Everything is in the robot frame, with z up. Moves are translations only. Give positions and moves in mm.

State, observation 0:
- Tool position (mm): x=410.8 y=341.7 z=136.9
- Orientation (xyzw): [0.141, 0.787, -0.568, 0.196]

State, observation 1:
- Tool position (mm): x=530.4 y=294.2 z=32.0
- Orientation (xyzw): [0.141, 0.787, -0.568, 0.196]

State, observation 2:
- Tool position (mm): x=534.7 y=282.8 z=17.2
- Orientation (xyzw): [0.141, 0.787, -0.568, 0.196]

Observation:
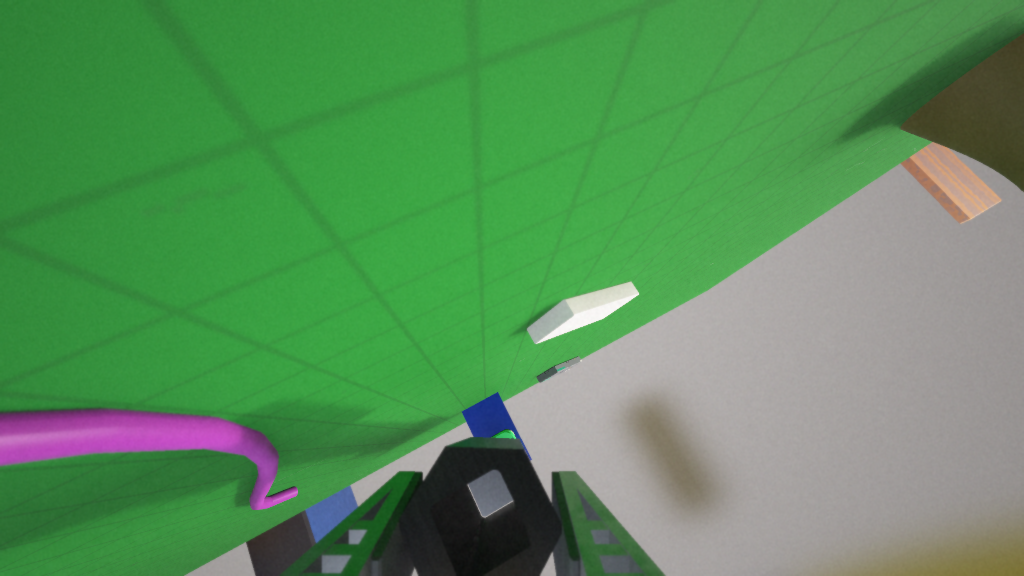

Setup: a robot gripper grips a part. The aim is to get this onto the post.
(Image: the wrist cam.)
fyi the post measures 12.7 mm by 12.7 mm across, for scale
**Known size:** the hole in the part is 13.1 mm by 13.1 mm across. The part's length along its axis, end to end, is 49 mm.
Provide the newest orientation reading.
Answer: [0.141, 0.787, -0.568, 0.196]
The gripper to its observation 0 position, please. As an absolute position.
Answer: x=410.8 y=341.7 z=136.9
